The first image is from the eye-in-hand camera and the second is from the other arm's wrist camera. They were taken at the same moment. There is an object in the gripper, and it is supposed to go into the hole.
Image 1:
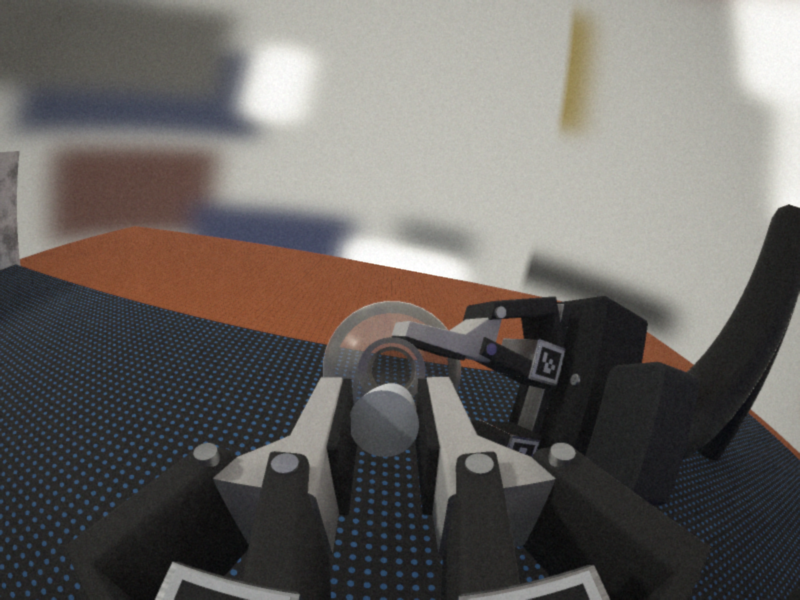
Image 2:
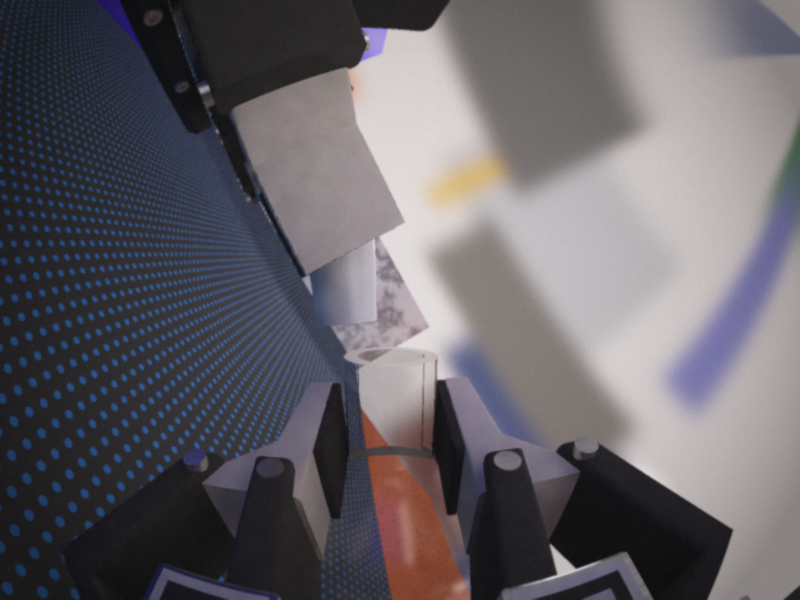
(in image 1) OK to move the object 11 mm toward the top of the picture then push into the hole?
No. Tilt the object's back end 4° to the right and 4° toward the top of the picture, pivoting on its tip. Then make that move, and slide it straight in.
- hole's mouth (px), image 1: (391, 370)
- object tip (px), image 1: (391, 404)
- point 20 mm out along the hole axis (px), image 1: (391, 371)
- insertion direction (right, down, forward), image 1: [-0.02, 0.21, 0.98]
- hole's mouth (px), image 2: (390, 355)
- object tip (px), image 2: (347, 322)
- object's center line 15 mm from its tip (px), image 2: (341, 259)
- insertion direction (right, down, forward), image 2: [0.00, 1.00, 0.04]
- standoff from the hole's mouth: 8 mm
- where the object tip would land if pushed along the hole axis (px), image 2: (348, 357)
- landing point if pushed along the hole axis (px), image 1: (391, 402)
